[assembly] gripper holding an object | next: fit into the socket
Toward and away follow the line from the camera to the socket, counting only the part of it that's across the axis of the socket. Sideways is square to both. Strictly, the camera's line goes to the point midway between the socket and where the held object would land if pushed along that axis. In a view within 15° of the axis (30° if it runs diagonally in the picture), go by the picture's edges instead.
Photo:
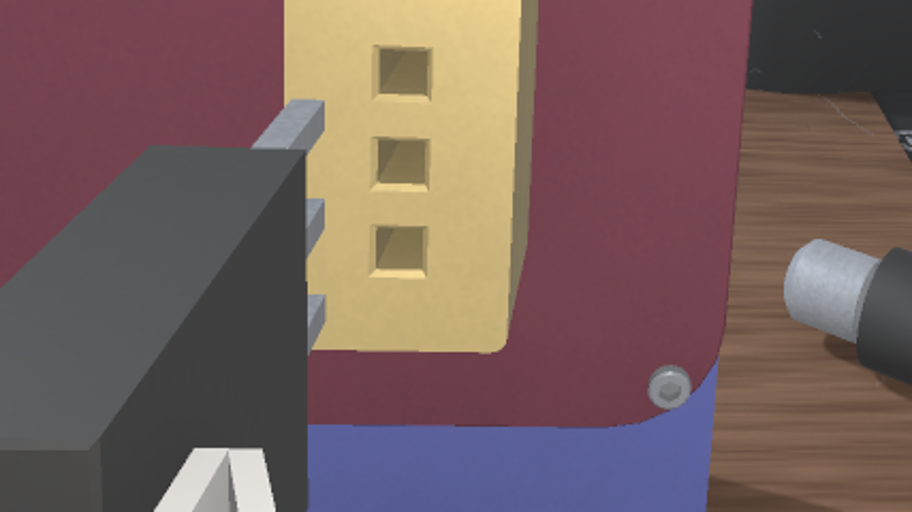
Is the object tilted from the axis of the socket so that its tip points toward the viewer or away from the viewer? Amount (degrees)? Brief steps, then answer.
If it were straight, the object would be seen about 31° from end-on
It's seen about 31° from end-on
Its tail end leans 31 - 31 = 0°
Final answer: 0°
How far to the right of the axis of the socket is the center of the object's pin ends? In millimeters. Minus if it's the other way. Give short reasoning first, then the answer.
Tip at (308, 213), socket at (400, 164)
Gap along the axis ≈ 8.4 mm
Pushed straight in, it lands at (338, 165)
Its miss has a component of 53.2 px to the left
Scale that way ≈ 12.17 px/mm
Offset = 53.2 / 12.17 = 4.4 mm
Final answer: -4.4
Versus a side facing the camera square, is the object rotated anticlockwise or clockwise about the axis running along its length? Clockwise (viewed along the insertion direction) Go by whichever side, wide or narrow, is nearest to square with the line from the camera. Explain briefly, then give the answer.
Across its tip, its midline runs from (292, 212) to (325, 213)
Square to the camera, that would run from (294, 205) to (323, 220)
So it's rolled about 29° anticlockwise
Final answer: anticlockwise
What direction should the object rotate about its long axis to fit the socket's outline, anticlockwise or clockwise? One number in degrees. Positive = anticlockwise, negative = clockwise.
-1
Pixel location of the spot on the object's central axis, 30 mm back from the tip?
(132, 494)
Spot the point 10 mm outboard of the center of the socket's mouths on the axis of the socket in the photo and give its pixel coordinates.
(371, 221)
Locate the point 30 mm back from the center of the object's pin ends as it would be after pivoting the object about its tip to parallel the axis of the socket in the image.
(132, 494)
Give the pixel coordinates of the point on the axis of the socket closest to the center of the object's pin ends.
(376, 211)
